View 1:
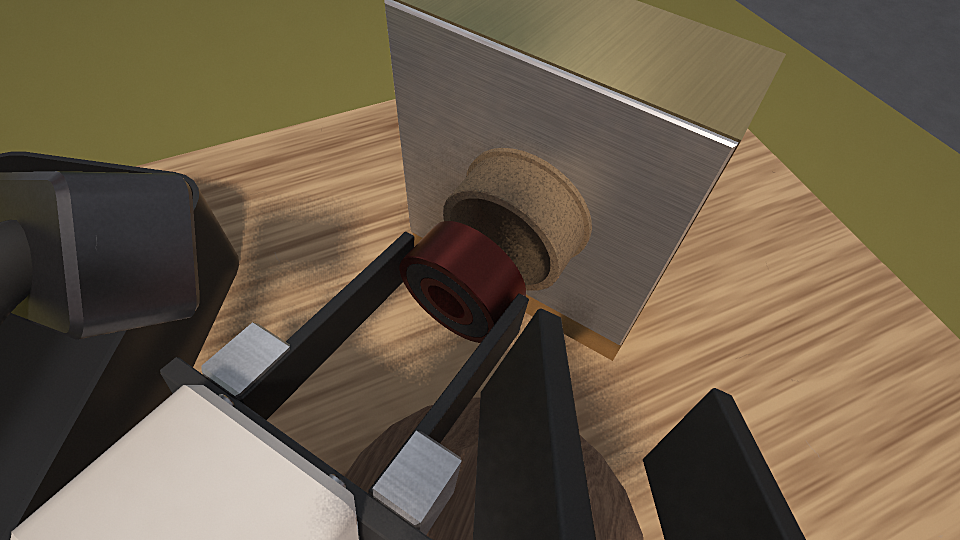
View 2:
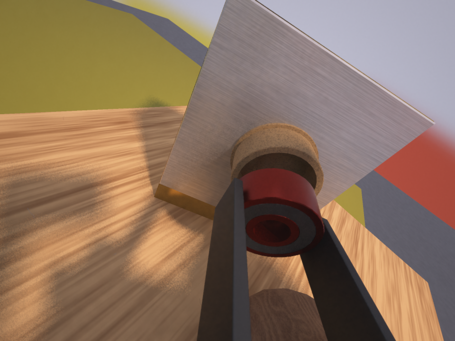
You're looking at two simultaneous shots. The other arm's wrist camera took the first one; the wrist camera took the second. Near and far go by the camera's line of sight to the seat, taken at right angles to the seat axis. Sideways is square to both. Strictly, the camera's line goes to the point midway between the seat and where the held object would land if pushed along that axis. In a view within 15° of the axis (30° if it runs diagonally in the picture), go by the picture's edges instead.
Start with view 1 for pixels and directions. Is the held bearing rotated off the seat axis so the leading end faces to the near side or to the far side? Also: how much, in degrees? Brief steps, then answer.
Leading end at (477, 266)
10 mm back along its center line: (460, 285)
If it were straight, that would be at (461, 285)
The difference has a component of 0.4 px to the far side
At about 1.26 px/mm, that's 0.4 / 1.26 = 0.3 mm
Its tail end leans asin(0.3 / 10) = 2° that way, so its leading end points to the near side
So: 2° to the near side
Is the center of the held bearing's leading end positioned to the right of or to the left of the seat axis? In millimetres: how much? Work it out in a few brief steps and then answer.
Leading end at (477, 266), seat at (498, 243)
Gap along the axis ≈ 11.4 mm
Pushed straight in, it lands at (493, 244)
Its miss has a component of 3.6 px left
Scale that way ≈ 2.72 px/mm
Offset = 3.6 / 2.72 = 1.3 mm
So: 1.3 mm left
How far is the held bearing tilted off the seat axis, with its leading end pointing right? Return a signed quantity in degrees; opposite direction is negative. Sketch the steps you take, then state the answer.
Leading end at (477, 266)
10 mm back along its center line: (460, 285)
If it were straight, that would be at (461, 285)
The difference has a component of 1.5 px left
At about 2.85 px/mm, that's 1.5 / 2.85 = 0.5 mm
Its tail end leans asin(0.5 / 10) = 3° that way, so its leading end points right
So: 3
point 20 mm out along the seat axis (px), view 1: (469, 282)
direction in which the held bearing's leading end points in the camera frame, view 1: [0.58, -0.68, 0.45]
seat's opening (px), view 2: (275, 185)
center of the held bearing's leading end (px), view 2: (271, 201)
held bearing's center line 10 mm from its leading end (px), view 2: (271, 216)
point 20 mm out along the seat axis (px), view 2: (278, 214)
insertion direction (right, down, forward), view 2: [0.11, -0.62, 0.78]
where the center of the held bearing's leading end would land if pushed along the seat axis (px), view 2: (270, 185)
